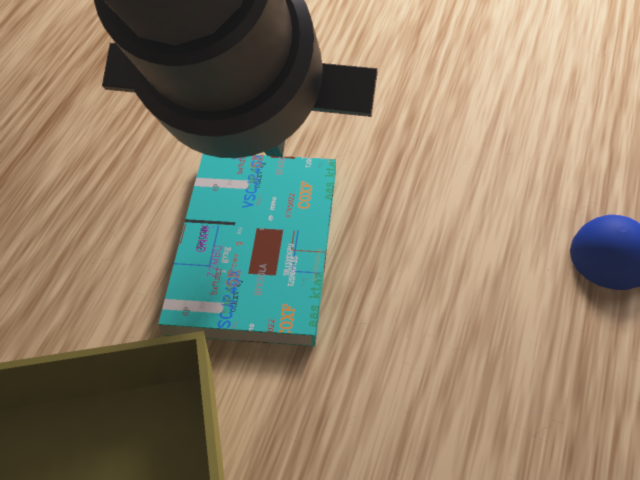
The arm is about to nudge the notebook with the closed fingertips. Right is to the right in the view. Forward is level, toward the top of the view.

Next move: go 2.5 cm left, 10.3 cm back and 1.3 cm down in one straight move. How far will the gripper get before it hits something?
All the way
